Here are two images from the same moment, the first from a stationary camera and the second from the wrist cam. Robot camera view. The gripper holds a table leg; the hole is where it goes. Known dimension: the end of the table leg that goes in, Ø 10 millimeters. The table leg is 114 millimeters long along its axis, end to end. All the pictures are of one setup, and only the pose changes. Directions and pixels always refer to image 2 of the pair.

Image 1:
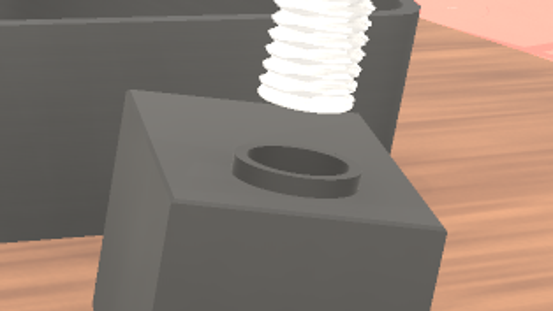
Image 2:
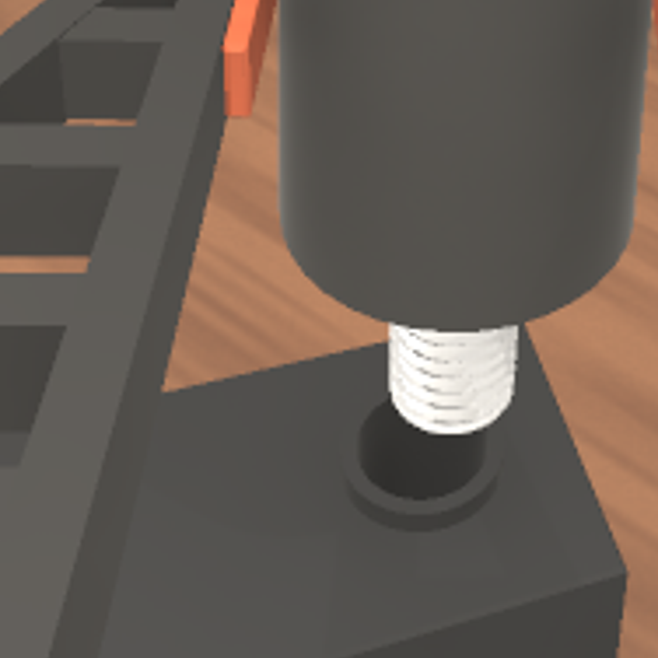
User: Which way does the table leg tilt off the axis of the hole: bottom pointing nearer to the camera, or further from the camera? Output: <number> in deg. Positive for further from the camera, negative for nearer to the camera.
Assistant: -1

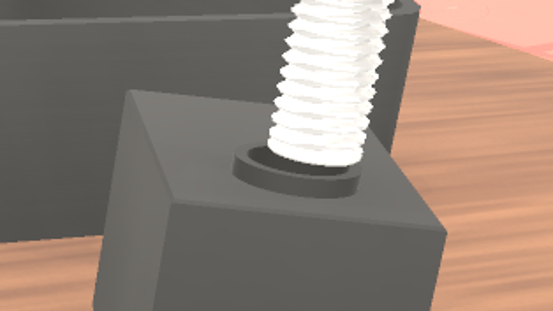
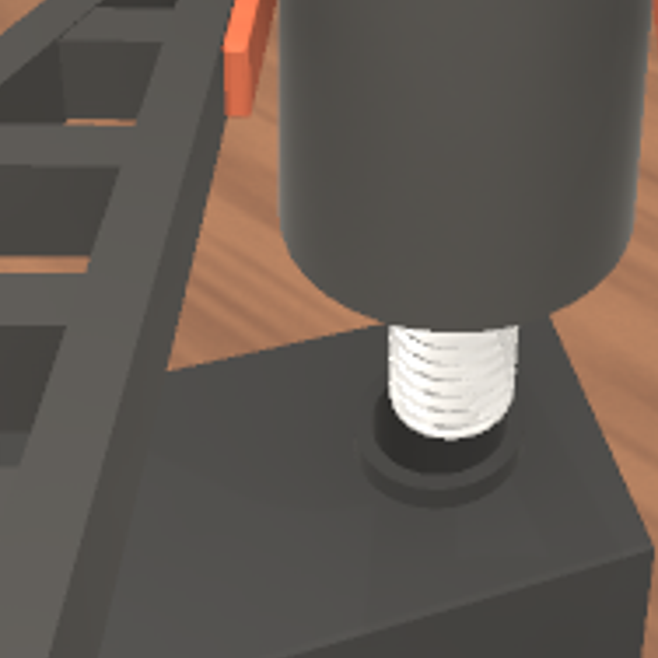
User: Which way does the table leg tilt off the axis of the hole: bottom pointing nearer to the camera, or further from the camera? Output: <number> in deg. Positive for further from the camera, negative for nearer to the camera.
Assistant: 0
